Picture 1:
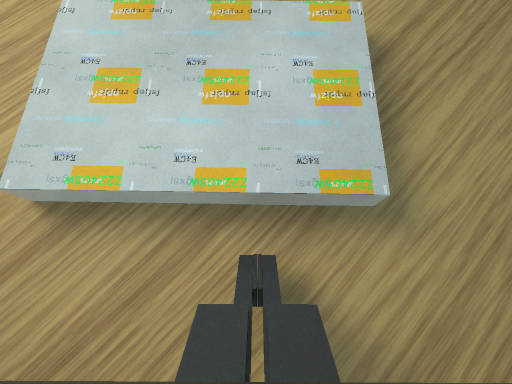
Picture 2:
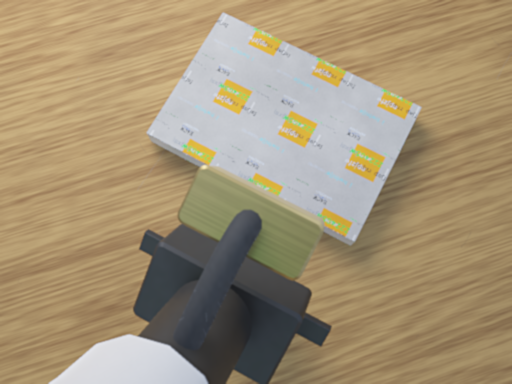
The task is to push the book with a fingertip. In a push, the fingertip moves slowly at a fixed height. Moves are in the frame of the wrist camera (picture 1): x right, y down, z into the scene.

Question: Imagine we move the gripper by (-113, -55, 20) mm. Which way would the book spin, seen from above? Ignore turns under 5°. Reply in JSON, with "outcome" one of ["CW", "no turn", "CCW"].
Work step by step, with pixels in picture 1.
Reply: The push goes from (257, 262) to (45, 149).
In picture 1, it goes mostly left.
The center of mass is at (206, 95).
The push's line passes below the center of mass.
Pushing left, below the center of mass, turns it clockwise.
Answer: {"outcome": "CW"}

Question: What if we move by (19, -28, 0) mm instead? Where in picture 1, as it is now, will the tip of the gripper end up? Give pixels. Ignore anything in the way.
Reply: (298, 202)
